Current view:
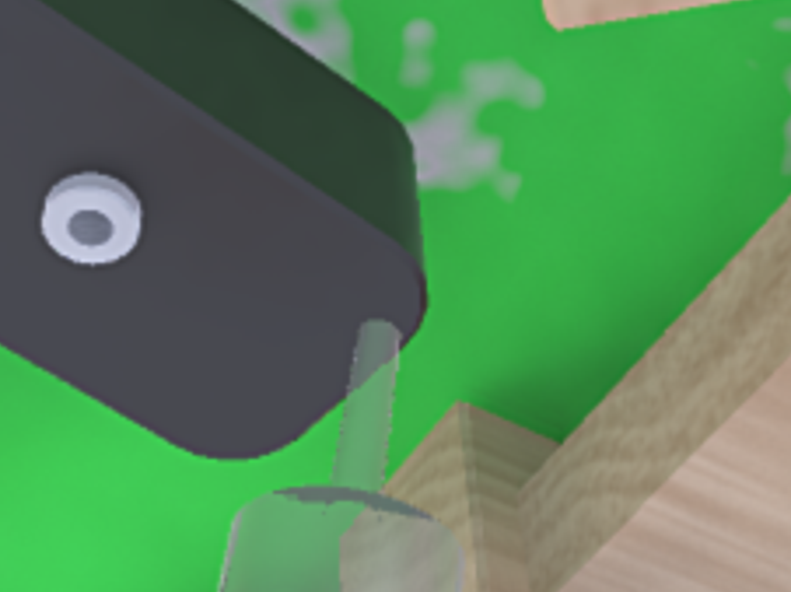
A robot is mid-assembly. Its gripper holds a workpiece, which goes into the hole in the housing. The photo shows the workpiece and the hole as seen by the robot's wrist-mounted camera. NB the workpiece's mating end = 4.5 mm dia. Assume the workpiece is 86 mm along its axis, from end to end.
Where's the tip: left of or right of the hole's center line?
Right
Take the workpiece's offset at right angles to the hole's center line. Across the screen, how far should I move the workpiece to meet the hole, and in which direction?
28 mm to the left
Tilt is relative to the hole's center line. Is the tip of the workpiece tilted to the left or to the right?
The tip is tilted to the right.
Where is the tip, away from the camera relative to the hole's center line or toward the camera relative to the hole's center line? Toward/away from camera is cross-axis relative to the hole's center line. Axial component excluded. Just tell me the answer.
Toward
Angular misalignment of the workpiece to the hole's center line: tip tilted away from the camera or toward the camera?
Toward
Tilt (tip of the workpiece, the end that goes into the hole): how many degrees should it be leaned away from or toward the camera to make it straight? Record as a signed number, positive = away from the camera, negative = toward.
13.9°
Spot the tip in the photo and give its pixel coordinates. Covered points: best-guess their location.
(379, 332)
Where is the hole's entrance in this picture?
(90, 228)
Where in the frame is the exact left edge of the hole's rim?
(67, 226)
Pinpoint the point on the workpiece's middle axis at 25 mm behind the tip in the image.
(340, 591)
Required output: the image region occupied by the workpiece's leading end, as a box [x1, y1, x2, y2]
[359, 320, 400, 344]
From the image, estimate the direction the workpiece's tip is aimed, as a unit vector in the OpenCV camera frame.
[0.16, -0.74, 0.66]
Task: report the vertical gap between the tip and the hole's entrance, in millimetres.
28 mm
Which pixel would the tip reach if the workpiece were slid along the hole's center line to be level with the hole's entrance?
(369, 152)
